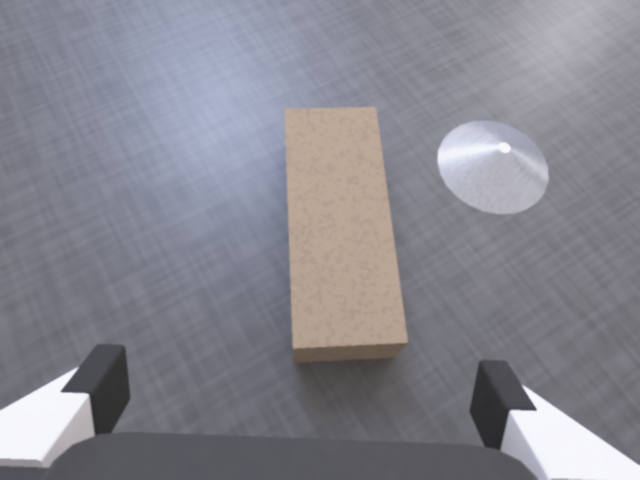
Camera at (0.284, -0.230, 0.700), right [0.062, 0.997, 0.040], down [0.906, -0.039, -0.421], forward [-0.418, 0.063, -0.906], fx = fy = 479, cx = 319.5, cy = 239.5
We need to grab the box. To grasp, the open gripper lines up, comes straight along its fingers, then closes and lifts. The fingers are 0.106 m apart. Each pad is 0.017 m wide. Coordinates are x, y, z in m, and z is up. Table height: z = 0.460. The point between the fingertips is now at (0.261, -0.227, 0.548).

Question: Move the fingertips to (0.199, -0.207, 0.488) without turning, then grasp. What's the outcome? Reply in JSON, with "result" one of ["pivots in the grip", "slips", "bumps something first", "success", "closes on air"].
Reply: {"result": "success"}

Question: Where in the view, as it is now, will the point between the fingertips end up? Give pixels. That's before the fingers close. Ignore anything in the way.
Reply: (338, 263)

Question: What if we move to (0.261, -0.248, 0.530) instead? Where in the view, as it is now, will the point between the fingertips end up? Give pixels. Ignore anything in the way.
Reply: (241, 391)

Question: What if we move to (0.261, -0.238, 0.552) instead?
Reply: (267, 379)
